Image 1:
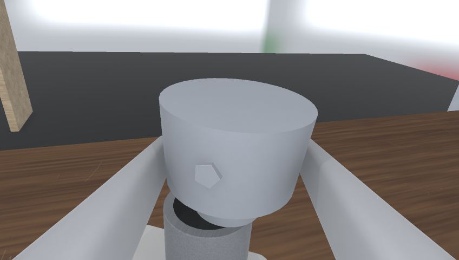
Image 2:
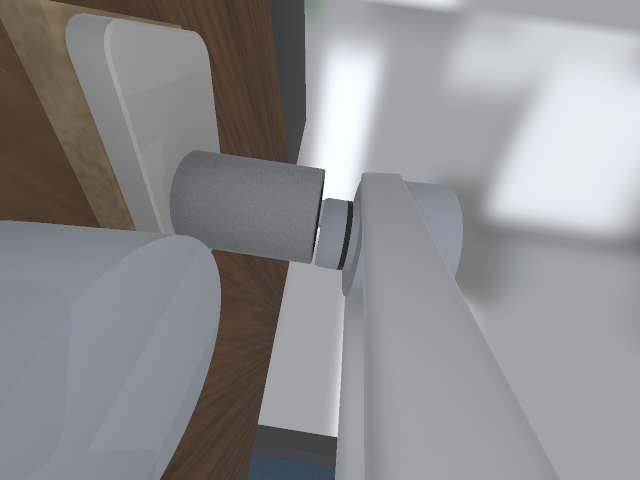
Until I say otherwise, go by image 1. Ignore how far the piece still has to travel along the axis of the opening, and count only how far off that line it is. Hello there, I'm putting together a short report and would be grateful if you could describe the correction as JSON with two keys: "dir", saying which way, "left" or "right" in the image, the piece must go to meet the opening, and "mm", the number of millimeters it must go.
{"dir": "left", "mm": 8.3}
